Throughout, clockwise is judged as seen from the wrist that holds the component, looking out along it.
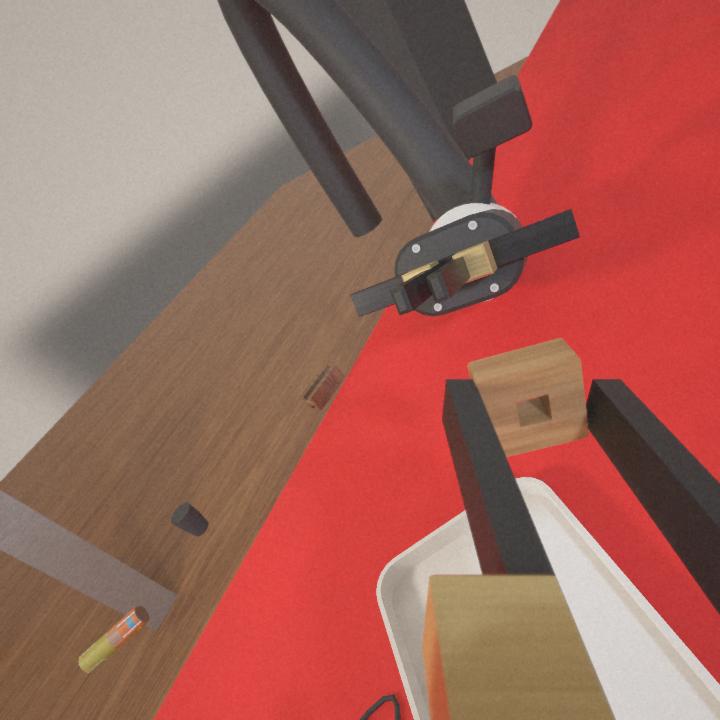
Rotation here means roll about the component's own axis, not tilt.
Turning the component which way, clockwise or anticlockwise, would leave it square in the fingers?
Clockwise
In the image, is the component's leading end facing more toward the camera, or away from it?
Away
